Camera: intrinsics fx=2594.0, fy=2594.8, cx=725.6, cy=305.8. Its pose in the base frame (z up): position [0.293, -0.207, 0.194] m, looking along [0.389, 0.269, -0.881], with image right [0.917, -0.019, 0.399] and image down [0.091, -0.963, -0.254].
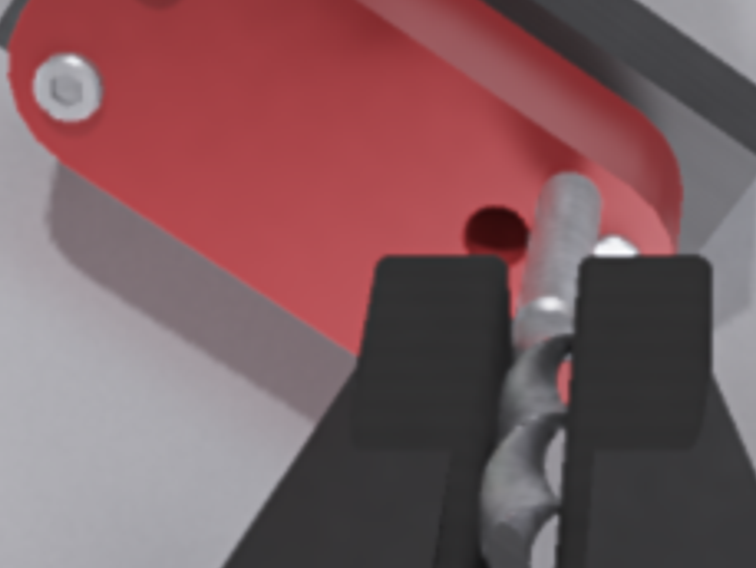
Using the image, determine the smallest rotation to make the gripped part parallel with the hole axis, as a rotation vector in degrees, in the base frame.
[0, -1, -1]
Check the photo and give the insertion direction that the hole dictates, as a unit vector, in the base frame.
[0.34, 0.61, -0.71]
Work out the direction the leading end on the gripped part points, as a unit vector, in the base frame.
[0.33, 0.61, -0.72]
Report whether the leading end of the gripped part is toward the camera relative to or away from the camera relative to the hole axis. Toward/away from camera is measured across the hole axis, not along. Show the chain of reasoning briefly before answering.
Leading end at (570, 201), hole at (496, 237)
Gap along the axis ≈ 4.1 mm
Pushed straight in, it lands at (574, 182)
Its miss has a component of 73.0 px toward the camera
Scale that way ≈ 13.05 px/mm
Offset = 73.0 / 13.05 = 5.6 mm
Final answer: Toward
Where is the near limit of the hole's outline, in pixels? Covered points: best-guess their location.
(504, 207)
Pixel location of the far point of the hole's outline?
(489, 267)
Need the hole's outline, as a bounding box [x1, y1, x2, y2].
[463, 206, 529, 268]
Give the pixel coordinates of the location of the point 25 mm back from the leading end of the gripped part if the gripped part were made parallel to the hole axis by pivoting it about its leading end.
(540, 339)
